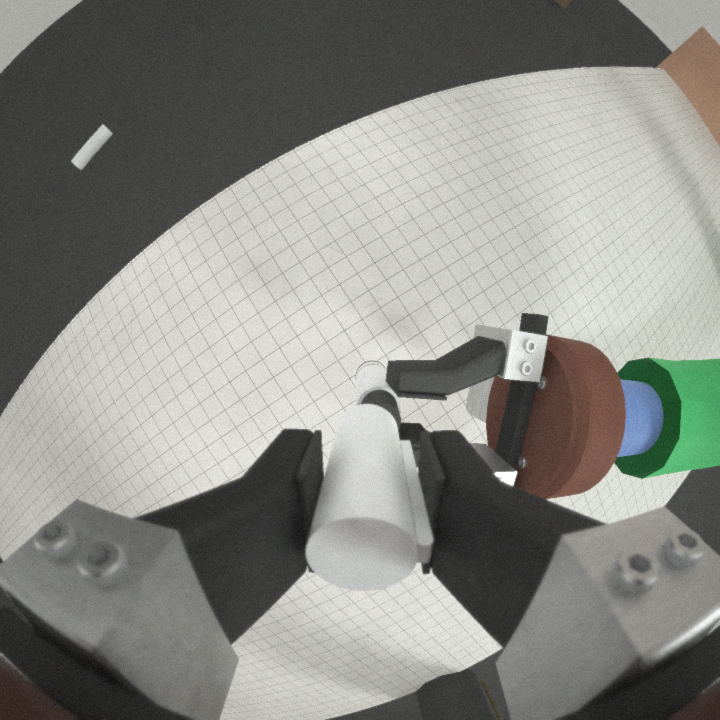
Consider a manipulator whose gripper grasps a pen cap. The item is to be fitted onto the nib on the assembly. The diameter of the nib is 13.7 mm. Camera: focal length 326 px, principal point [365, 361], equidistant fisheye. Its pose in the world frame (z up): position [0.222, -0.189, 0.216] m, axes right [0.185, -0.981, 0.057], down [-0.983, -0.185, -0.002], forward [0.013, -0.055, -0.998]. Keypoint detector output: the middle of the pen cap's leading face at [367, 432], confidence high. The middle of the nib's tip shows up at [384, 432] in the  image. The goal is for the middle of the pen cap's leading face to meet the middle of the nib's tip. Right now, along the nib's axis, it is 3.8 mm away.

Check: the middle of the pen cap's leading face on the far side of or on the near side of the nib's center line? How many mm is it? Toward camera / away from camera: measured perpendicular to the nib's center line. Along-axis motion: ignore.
2.7 mm to the near side
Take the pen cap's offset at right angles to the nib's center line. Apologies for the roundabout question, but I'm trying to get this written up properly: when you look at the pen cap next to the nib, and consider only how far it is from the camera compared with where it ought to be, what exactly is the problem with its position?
It's too close to the camera
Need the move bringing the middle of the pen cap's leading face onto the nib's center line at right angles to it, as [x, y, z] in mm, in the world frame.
[-0.7, -5.6, -0.1]
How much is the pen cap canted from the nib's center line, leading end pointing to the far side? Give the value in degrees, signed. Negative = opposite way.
-2
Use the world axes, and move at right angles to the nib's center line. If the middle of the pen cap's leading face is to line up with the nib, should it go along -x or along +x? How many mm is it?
0.7 mm -x
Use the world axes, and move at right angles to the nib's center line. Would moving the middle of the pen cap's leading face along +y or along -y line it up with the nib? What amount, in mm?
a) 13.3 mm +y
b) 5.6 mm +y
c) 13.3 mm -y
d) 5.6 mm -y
d
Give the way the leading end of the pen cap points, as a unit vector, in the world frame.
[0.22, -0.04, -0.97]
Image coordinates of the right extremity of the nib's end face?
[391, 431]
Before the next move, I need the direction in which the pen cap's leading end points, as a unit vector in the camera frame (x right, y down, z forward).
[0.02, -0.21, 0.98]
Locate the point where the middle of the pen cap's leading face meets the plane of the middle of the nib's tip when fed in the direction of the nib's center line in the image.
[366, 427]
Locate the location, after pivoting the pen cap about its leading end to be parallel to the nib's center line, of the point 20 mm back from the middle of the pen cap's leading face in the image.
[370, 464]
